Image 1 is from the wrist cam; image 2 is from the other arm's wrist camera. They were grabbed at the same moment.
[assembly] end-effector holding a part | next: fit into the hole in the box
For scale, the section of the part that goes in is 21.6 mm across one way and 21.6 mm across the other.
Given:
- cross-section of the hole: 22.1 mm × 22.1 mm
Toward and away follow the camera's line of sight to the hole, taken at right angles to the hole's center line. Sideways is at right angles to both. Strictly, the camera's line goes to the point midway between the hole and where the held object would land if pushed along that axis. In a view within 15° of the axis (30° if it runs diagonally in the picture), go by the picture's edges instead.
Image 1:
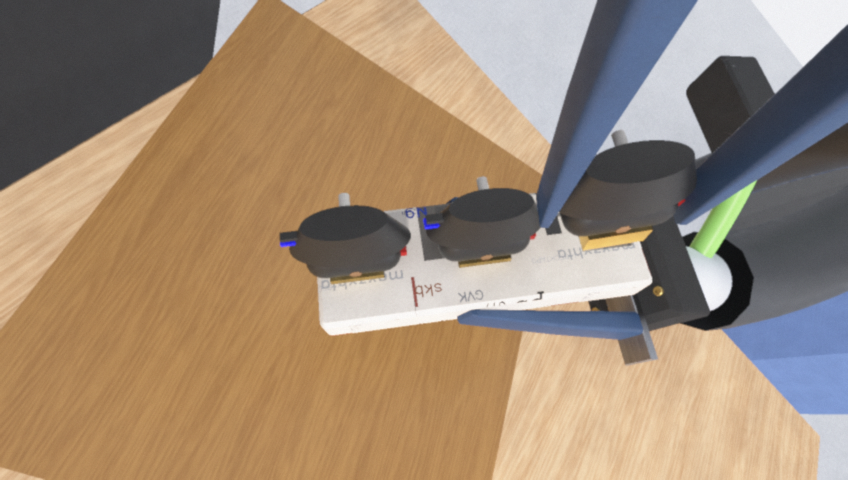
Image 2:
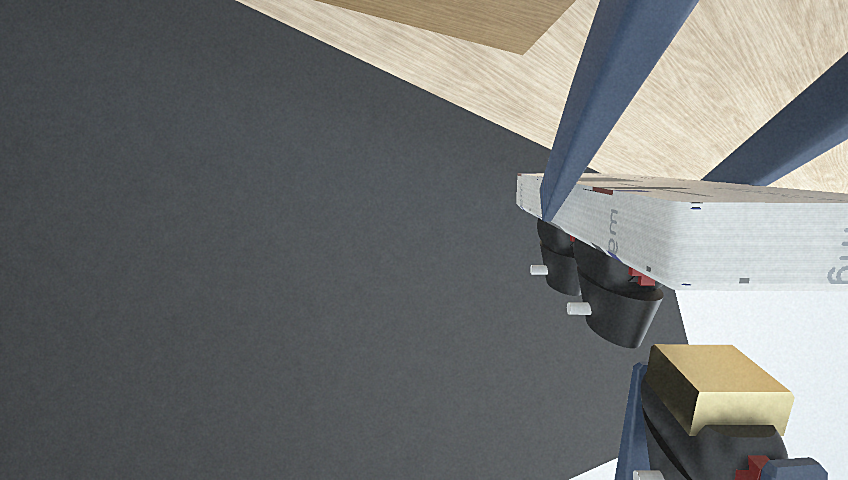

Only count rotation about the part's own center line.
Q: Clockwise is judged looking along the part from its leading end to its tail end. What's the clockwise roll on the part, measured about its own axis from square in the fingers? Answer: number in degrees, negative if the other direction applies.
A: 6.2

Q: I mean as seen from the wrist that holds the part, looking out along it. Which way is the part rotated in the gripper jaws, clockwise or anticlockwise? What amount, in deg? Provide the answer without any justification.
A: 6.2 degrees anticlockwise
